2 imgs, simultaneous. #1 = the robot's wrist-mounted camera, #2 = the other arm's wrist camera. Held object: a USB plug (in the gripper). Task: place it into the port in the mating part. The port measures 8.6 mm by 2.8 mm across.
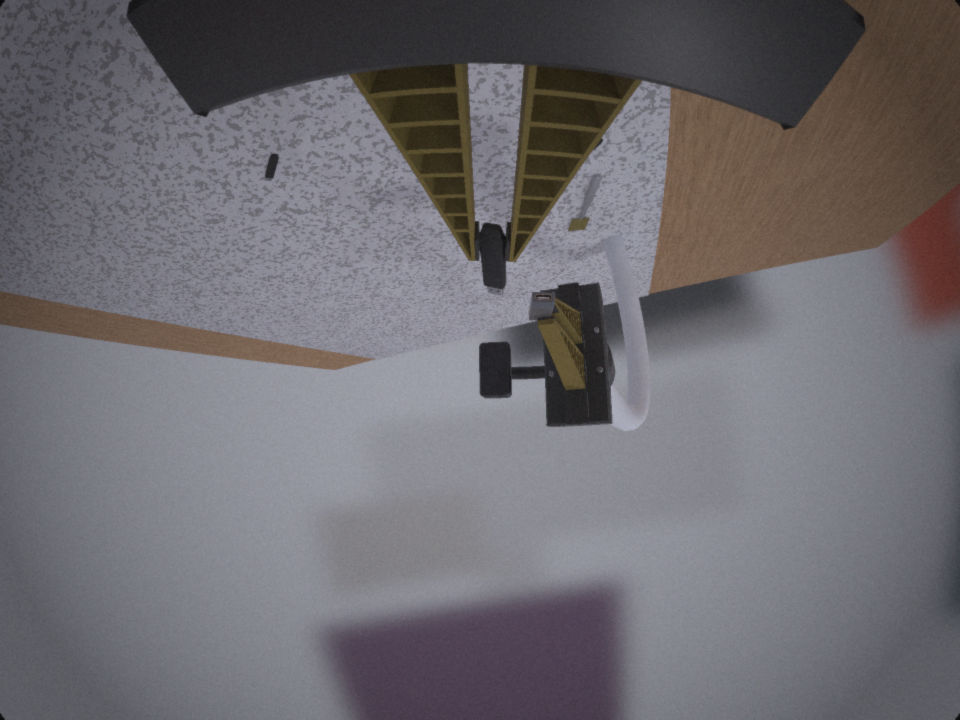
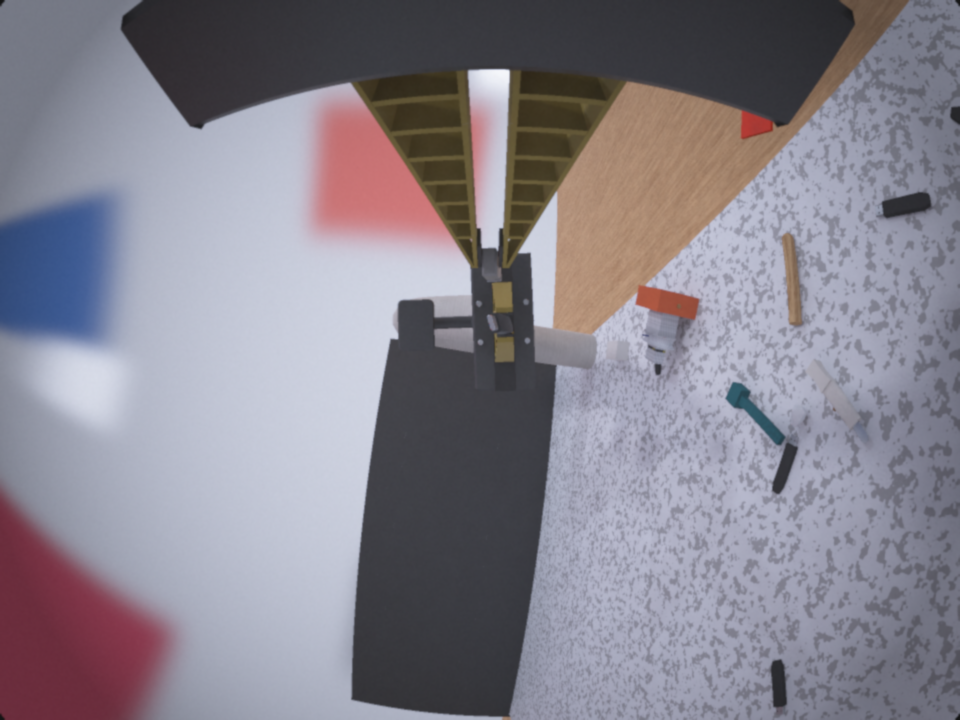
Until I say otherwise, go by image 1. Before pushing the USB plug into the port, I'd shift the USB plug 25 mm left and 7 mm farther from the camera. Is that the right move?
No. That move goes the wrong way. Tilt the USB plug's tail end 3.4° right and 8.4° closer to the camera, pivoting on its tip. Twist it 14.6° counterclockwise, as seen from its tail end. Move the USB plug 25 mm right and 7 mm farther from the camera. Then push it straight in.
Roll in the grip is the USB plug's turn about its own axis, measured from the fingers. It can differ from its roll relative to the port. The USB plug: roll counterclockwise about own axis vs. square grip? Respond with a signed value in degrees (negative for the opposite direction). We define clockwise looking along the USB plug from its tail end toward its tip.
-15.0
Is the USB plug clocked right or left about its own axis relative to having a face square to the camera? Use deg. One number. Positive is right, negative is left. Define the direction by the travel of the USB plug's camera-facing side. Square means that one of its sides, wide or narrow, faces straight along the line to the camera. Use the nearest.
-18.5
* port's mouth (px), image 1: [543, 297]
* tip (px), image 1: [495, 292]
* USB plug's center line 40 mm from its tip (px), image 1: [491, 235]
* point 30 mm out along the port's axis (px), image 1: [551, 266]
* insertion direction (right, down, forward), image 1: [0.04, 0.32, 0.95]
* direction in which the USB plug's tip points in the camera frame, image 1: [0.07, 0.46, 0.89]
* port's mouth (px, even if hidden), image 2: [494, 269]
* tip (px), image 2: [491, 322]
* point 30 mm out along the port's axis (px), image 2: [499, 276]
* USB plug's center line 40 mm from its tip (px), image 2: [507, 324]
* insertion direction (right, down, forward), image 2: [-0.13, 0.10, -0.99]
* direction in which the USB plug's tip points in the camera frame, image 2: [-0.28, 0.06, -0.96]
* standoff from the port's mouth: 10 mm
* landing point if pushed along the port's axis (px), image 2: [489, 322]
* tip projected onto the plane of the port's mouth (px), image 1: [495, 301]
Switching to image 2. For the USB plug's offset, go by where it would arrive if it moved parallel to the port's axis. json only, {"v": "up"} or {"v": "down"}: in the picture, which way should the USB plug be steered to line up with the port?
{"v": "up"}
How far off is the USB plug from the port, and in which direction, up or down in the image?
26 mm down
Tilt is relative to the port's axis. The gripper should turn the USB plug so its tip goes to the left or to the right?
So the tip goes to the right.
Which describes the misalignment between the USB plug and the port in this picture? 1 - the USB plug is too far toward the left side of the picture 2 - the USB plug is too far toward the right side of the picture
1
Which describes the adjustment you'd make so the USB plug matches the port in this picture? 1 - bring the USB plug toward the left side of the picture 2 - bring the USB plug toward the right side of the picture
2
